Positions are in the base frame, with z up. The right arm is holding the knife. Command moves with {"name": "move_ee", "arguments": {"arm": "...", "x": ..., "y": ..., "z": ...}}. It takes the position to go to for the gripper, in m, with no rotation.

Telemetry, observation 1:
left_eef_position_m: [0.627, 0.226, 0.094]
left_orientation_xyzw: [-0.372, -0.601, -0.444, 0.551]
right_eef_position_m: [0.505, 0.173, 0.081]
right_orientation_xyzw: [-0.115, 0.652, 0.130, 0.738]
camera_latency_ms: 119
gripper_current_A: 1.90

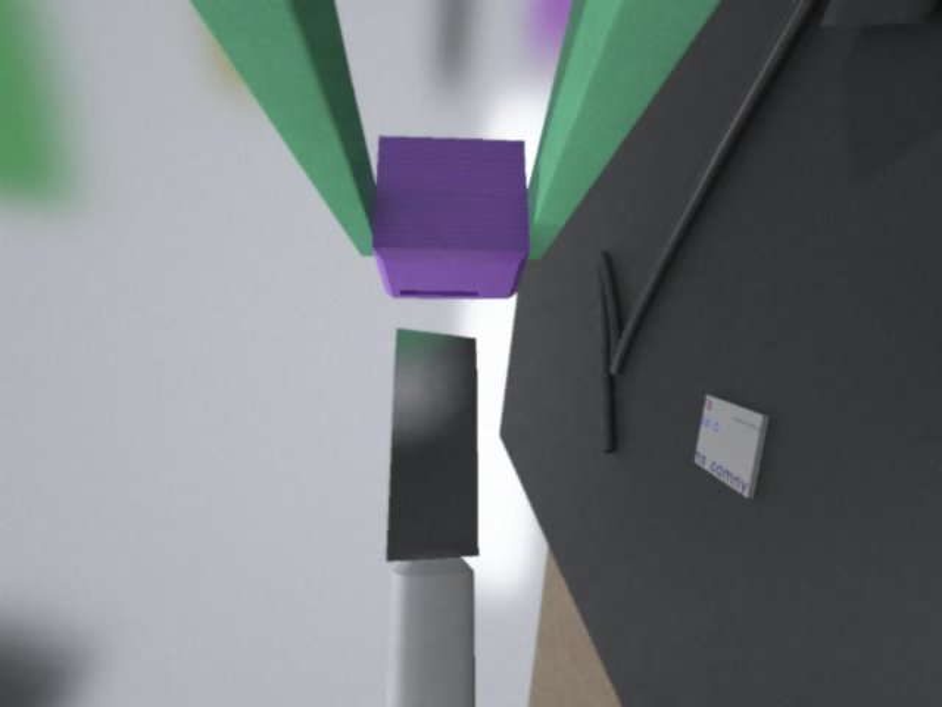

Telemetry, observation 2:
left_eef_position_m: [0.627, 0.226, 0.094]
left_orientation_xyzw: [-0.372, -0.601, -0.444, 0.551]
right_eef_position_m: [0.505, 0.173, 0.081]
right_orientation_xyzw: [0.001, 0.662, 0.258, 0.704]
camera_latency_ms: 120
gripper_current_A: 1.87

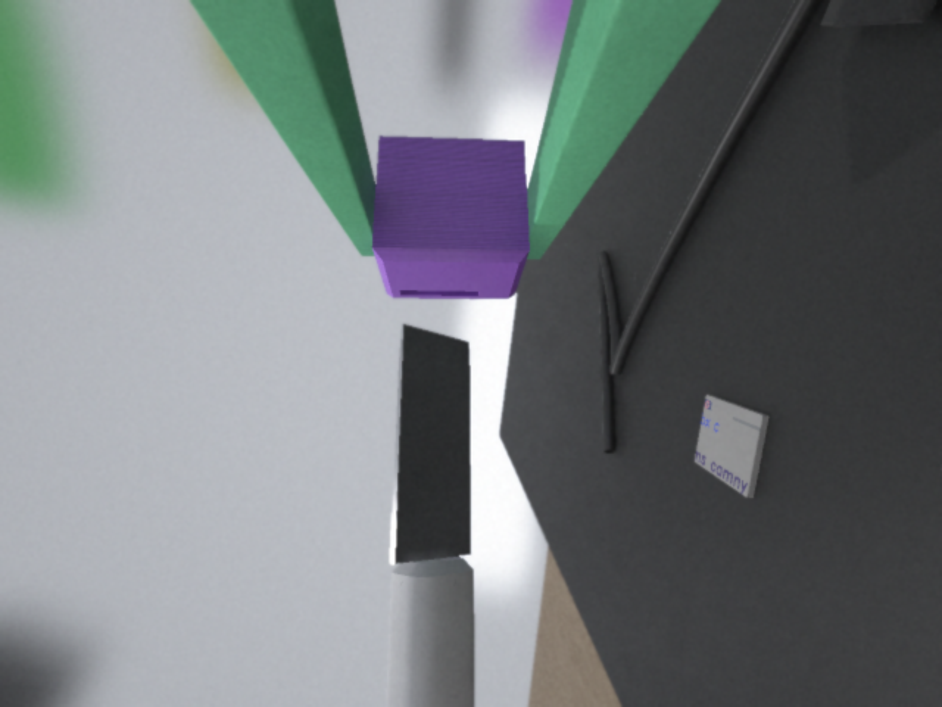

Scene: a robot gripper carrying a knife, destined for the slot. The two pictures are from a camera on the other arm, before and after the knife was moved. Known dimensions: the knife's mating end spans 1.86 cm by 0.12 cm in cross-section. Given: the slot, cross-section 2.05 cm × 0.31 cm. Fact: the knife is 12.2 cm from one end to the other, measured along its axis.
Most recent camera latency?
120 ms

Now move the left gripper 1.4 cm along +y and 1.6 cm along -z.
{"name": "move_ee", "arguments": {"arm": "left", "x": 0.627, "y": 0.240, "z": 0.078}}
